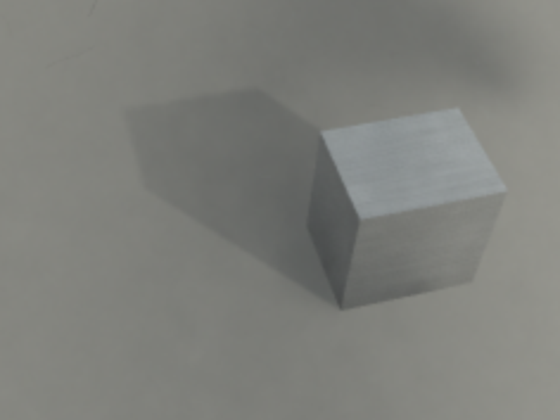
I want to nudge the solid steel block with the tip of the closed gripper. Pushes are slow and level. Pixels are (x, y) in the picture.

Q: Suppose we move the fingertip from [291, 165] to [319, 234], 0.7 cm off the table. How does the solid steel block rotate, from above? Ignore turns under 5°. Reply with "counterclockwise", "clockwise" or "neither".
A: counterclockwise
